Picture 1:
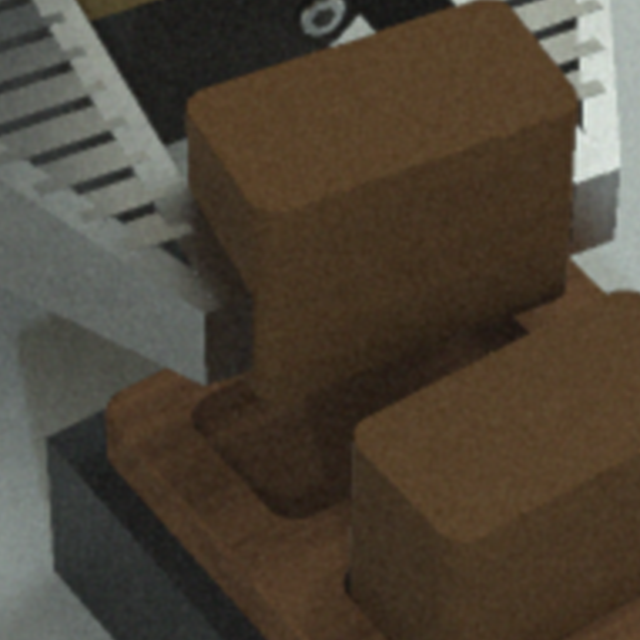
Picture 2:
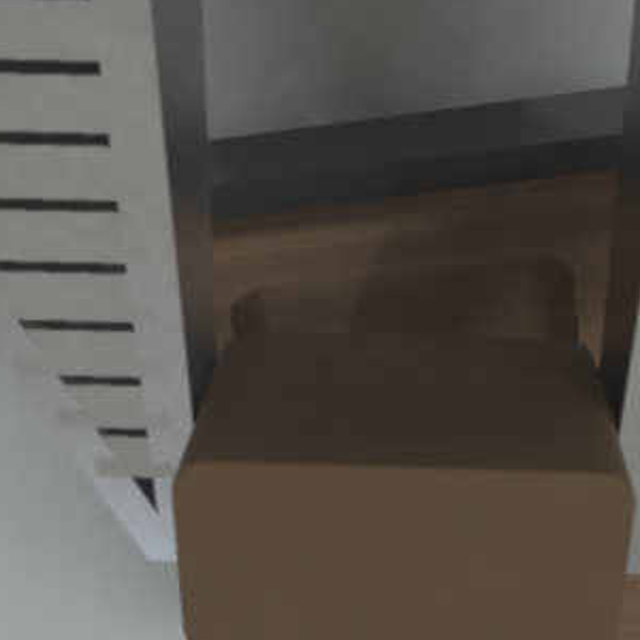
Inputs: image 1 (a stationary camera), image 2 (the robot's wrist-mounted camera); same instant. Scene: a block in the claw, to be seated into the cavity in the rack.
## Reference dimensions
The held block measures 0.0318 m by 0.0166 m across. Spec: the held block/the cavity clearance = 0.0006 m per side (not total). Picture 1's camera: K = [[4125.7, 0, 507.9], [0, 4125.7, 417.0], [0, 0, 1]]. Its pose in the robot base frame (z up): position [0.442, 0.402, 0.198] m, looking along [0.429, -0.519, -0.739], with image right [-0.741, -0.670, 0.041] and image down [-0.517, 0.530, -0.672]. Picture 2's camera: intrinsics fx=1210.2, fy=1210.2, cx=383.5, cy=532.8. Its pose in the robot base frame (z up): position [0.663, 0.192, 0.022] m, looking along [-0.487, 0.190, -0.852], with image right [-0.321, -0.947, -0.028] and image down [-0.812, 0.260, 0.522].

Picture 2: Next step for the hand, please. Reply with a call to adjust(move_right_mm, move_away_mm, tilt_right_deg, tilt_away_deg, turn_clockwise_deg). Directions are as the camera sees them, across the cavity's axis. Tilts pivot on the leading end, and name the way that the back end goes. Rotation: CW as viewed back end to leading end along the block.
adjust(0.1, 0.1, 0, 0, -8)
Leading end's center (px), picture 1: [379, 291]
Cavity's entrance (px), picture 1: [378, 394]
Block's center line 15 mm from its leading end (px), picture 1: [381, 172]
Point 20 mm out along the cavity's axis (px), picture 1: [382, 244]
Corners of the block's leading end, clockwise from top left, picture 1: [182, 288], [490, 180], [576, 294], [262, 408]
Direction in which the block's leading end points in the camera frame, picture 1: [-0.03, 0.67, 0.74]
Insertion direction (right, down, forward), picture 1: [-0.04, 0.67, 0.74]
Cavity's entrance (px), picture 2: [408, 360]
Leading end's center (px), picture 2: [406, 423]
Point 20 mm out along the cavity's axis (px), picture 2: [406, 457]
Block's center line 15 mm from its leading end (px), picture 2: [402, 509]
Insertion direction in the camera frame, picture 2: [0.03, -0.52, 0.85]
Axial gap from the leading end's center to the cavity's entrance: 14 mm
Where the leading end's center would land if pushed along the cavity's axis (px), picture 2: [407, 360]
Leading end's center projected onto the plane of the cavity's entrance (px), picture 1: [377, 394]
